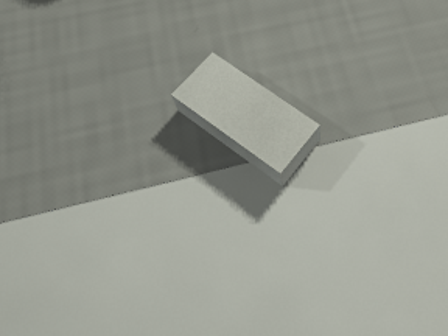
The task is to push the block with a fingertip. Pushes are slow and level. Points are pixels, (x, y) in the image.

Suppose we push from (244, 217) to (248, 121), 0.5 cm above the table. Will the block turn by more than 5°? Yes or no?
Yes
